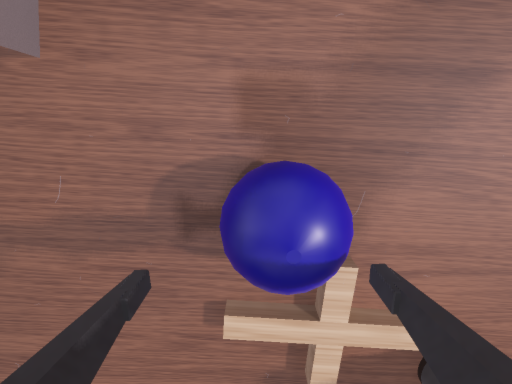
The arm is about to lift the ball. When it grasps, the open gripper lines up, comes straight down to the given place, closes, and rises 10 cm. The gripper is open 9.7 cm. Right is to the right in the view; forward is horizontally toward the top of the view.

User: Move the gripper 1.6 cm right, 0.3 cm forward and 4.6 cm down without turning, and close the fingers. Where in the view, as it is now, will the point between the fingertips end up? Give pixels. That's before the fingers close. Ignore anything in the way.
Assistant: (284, 229)

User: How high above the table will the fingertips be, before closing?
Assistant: 2.4 cm

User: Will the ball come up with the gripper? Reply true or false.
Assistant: true

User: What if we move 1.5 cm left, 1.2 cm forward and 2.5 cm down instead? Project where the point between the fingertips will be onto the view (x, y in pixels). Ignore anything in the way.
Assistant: (230, 229)

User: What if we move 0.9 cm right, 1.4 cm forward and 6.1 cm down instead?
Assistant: (271, 204)

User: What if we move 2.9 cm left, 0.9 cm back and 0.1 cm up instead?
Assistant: (195, 295)
